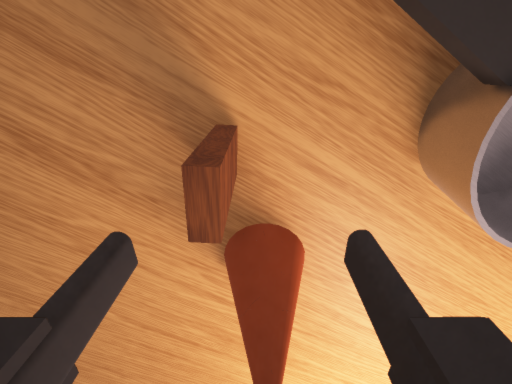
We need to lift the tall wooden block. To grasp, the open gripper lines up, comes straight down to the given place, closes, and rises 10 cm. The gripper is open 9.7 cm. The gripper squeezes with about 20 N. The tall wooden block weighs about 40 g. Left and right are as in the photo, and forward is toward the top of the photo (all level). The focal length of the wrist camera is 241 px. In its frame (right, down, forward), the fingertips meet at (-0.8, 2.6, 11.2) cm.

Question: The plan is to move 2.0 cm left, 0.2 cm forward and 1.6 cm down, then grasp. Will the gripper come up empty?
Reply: No.
